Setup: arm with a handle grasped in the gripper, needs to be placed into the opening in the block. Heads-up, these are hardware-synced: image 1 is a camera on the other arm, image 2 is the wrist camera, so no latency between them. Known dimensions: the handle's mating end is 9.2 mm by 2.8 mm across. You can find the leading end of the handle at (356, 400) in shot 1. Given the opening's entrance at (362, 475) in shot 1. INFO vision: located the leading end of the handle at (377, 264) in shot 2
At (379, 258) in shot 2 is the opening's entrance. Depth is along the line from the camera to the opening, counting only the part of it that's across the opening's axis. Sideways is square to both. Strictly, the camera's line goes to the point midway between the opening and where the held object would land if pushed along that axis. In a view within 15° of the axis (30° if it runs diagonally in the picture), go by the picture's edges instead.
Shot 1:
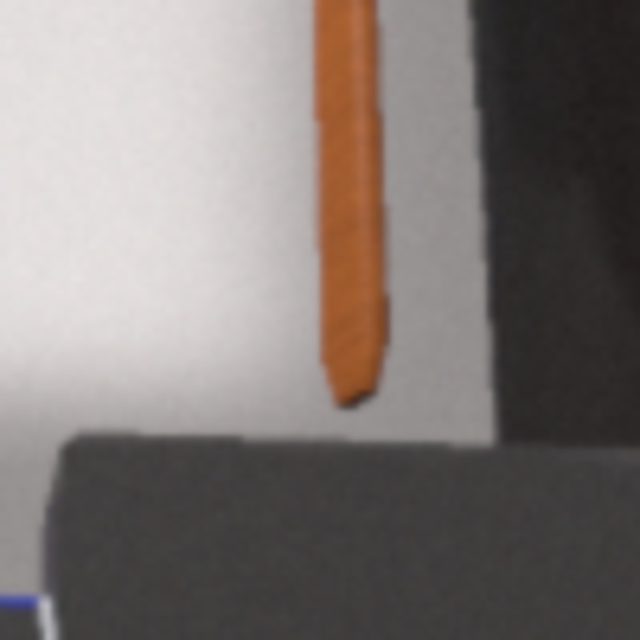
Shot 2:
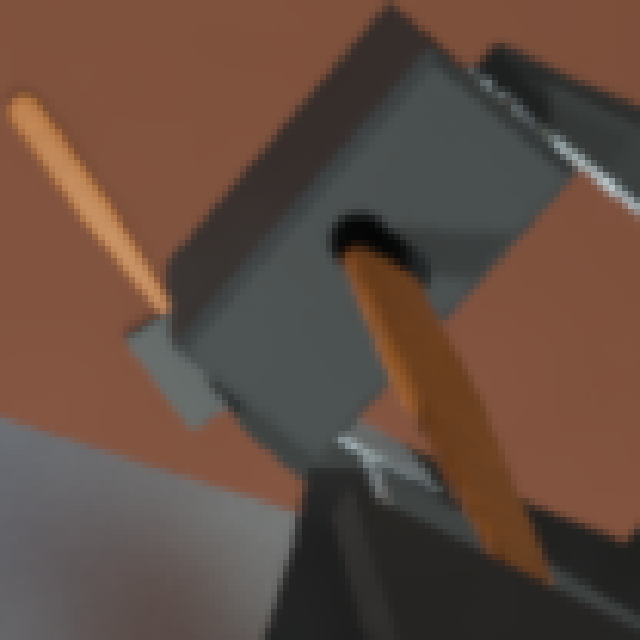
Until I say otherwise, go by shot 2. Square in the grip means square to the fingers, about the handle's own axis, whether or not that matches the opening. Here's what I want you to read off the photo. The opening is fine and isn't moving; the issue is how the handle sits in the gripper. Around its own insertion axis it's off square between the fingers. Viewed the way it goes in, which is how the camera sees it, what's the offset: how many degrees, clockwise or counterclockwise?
28 degrees clockwise

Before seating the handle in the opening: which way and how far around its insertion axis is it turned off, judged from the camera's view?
counterclockwise 11°

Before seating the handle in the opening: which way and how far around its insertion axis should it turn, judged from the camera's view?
clockwise 11°

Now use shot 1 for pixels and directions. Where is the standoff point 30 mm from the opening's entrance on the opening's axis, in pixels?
(350, 107)

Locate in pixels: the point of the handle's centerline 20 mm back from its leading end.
(349, 159)

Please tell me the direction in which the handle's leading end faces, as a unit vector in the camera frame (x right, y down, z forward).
[-0.02, 0.95, -0.30]

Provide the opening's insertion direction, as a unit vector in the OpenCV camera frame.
[-0.02, 0.95, -0.30]

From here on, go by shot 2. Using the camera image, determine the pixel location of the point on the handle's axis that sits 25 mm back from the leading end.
(410, 335)

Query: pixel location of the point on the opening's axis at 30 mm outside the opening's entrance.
(420, 341)

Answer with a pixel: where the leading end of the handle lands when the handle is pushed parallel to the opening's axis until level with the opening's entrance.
(369, 249)

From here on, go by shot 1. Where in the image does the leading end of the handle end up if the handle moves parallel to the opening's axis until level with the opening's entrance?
(358, 480)

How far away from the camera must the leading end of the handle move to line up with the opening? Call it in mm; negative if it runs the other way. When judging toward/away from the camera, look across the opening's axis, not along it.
-2

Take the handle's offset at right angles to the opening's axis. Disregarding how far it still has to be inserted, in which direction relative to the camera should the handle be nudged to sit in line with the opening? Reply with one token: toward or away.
toward
